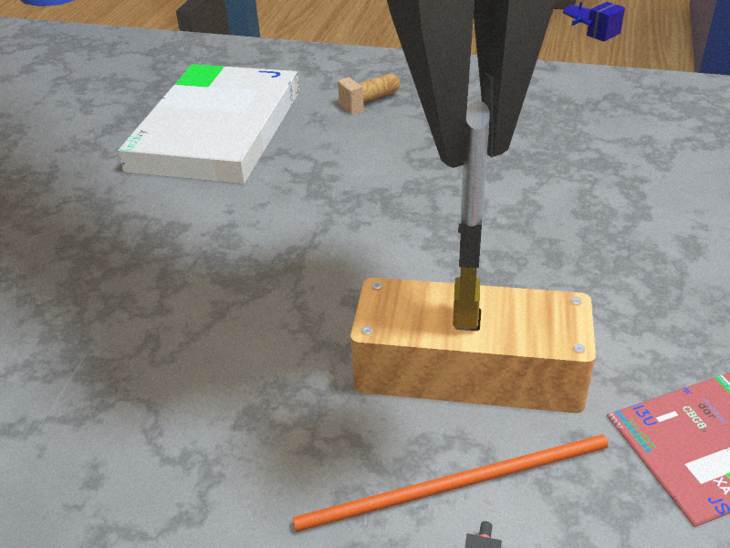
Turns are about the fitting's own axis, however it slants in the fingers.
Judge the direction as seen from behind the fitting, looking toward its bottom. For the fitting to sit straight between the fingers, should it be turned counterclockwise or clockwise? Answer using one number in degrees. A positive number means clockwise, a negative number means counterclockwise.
-30
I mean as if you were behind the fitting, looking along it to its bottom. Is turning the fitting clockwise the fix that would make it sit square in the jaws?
No
